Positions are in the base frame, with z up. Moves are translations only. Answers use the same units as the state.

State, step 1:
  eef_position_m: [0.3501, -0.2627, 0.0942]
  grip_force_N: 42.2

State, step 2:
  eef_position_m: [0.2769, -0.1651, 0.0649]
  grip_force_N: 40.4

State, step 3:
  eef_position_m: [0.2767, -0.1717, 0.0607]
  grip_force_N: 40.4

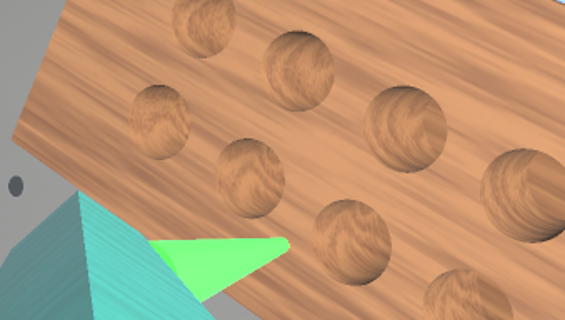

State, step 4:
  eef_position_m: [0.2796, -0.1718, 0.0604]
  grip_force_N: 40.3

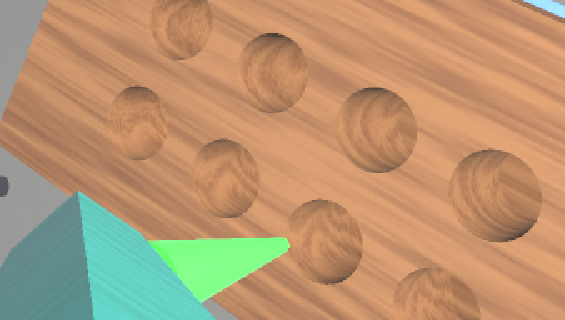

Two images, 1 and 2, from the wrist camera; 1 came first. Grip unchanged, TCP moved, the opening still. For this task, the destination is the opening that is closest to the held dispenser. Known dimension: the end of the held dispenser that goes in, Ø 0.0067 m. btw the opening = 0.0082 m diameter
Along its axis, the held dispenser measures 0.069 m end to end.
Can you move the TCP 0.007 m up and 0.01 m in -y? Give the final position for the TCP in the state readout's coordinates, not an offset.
[0.2796, -0.1818, 0.0674]
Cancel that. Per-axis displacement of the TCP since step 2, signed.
[0.0027, -0.0067, -0.0045]
